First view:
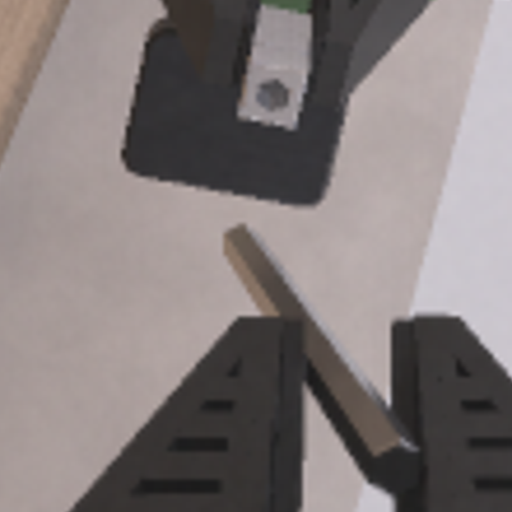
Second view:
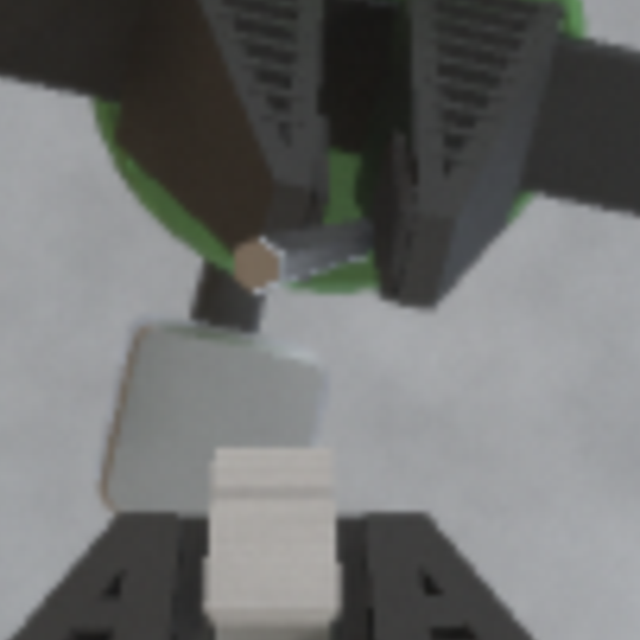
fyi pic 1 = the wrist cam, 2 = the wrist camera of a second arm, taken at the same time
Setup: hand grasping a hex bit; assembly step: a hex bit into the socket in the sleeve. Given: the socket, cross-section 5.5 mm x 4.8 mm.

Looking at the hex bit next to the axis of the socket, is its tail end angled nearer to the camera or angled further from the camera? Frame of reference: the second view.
further
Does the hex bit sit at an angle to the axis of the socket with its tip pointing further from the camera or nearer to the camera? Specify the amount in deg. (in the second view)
18° nearer
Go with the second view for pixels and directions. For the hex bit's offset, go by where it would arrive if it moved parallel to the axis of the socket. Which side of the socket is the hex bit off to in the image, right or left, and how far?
Left, 2 mm
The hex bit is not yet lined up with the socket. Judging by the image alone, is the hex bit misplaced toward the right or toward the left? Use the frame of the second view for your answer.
Toward the left
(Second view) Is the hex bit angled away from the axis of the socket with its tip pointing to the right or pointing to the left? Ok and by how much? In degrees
9° left
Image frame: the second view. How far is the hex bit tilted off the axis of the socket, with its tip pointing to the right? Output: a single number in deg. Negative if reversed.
-9
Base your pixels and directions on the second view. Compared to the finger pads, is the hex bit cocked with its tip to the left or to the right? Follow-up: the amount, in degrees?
13° left
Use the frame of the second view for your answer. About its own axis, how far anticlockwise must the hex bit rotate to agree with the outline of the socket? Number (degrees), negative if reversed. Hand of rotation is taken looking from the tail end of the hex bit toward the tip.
-5
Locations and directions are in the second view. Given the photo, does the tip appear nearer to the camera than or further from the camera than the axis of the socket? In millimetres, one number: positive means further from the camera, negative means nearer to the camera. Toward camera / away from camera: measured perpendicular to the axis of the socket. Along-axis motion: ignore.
-6
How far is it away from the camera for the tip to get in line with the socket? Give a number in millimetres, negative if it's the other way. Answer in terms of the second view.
6
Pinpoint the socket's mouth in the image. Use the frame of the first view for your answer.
x=273, y=95
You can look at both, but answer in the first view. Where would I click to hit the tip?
x=240, y=242
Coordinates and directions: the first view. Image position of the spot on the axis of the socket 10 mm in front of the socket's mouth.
x=269, y=124
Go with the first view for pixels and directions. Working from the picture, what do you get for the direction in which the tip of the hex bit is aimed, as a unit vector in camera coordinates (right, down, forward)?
[-0.26, -0.05, 0.96]
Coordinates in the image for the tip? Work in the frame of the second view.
x=257, y=265
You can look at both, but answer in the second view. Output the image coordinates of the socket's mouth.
x=272, y=504
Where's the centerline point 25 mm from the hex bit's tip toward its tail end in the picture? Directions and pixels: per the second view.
x=298, y=255
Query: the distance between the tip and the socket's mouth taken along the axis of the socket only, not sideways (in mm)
34
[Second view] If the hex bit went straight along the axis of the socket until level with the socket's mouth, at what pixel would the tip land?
x=253, y=432
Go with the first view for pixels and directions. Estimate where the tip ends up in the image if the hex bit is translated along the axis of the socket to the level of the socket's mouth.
x=255, y=128
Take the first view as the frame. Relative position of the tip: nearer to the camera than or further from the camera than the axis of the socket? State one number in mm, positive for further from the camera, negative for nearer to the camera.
6
